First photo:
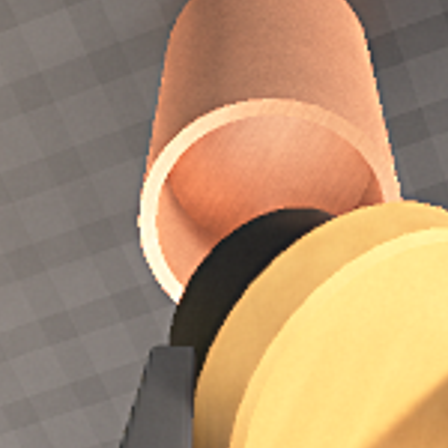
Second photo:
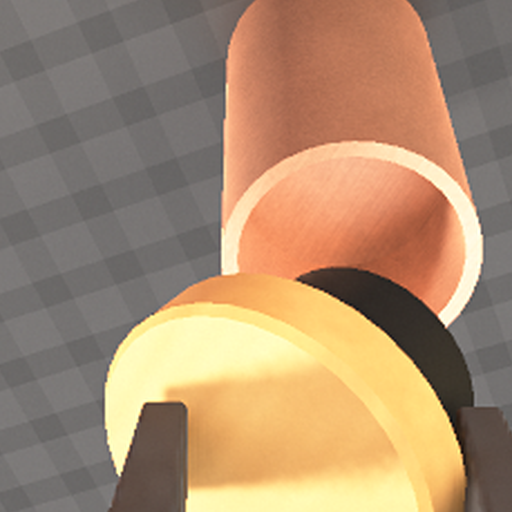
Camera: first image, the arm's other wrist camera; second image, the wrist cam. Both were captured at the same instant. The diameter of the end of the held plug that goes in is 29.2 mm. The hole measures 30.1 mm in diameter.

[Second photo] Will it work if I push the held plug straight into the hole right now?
Not yet. Tilt the held plug's rear end 32 degrees to the right and 6 degrees further from the camera, pivoting on its leading end. Then guide it straight in.
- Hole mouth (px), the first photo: (270, 223)
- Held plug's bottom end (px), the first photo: (273, 319)
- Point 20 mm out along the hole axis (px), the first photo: (272, 294)
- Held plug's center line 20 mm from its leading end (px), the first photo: (379, 400)
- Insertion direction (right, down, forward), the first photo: [0.02, -0.44, 0.90]
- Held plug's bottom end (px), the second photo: (364, 374)
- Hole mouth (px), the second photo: (351, 258)
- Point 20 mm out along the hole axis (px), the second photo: (361, 344)
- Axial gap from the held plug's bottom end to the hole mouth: 26.0 mm
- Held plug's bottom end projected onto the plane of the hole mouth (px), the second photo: (351, 258)
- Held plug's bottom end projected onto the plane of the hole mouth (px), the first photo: (270, 223)
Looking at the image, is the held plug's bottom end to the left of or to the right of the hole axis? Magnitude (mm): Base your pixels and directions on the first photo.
0.0 mm
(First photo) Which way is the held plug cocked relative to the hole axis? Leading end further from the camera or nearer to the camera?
Nearer
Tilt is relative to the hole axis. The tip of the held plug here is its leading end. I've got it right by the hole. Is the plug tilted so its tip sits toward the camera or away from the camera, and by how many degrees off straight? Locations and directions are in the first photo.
Tip toward the camera, 2°
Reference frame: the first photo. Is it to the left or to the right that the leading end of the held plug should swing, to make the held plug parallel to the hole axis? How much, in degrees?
Right, 33 degrees
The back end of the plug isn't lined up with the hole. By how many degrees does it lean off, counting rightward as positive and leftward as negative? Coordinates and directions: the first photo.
+33°
